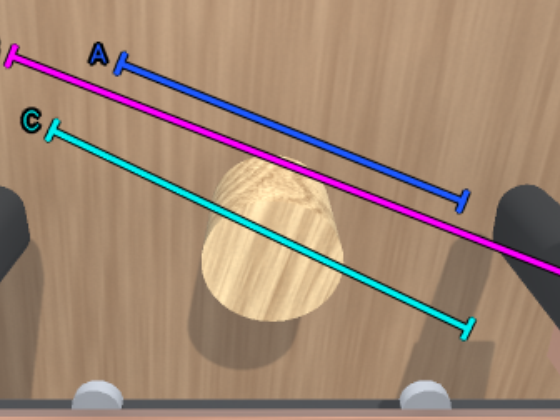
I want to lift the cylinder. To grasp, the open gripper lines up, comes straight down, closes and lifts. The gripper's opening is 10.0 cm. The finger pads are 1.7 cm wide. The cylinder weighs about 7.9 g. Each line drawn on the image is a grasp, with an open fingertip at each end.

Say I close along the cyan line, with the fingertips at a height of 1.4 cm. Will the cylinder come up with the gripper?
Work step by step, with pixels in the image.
Open fingertips: (52, 130) and (467, 328)
Way in: clear.
The fingers overlap it by 0.7 cm from their tips.
Width at the pads: 2.8 cm
Once gripped, the pads press on it head-on.
Weight: about 7.9 g
Center of mass: (271, 234), 0.2 cm horizontally from the middle of where it's gripped
The pads can hold that.
Answer: Yes
